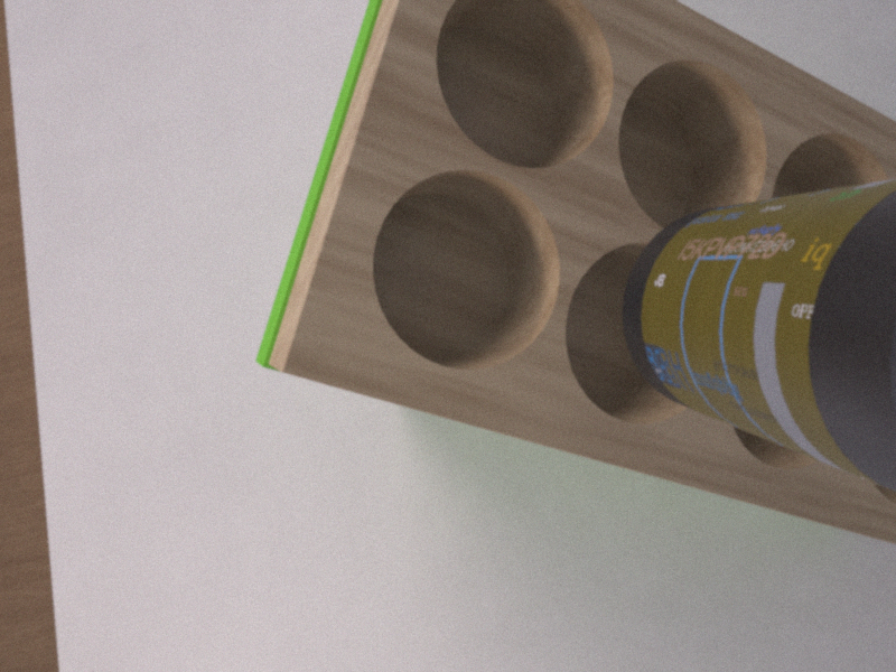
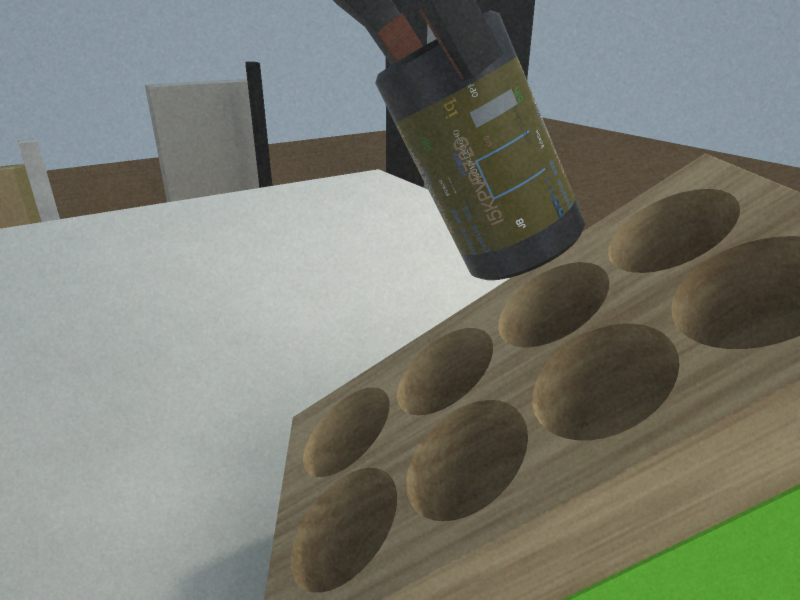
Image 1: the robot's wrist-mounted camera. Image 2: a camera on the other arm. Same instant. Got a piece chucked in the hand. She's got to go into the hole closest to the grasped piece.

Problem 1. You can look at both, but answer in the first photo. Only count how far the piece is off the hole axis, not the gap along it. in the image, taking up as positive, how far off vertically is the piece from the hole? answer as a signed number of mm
+5.6 mm
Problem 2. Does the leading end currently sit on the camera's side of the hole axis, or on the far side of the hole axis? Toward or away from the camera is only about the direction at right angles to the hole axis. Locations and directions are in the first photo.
Camera's side
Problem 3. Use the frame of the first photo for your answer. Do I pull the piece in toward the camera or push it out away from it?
Push it out away from the camera, 1.8 mm.
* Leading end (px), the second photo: (526, 250)
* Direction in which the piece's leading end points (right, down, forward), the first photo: [-0.15, -0.10, 0.98]
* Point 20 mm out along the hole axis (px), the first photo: (695, 333)
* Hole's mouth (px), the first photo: (646, 333)
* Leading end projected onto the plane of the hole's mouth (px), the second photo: (561, 303)
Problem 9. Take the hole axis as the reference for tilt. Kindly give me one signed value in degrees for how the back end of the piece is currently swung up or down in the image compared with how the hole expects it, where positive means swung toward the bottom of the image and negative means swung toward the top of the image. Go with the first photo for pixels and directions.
+4.7°
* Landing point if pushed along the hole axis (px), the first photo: (640, 312)
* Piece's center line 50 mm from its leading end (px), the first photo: (878, 329)
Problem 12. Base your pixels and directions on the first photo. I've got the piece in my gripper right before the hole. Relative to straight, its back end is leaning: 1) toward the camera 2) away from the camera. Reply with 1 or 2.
1
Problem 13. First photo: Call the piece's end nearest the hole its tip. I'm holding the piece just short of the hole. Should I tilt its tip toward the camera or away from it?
Toward the camera.
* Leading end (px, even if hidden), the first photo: (714, 310)
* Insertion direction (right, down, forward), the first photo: [-0.32, -0.01, 0.95]
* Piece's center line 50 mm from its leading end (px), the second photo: (471, 128)
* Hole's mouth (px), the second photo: (550, 302)
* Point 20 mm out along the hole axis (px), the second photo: (527, 267)
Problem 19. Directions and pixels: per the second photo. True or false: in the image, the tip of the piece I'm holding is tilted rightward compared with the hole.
False
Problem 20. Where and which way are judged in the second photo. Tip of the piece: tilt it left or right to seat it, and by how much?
Right by 8.0°
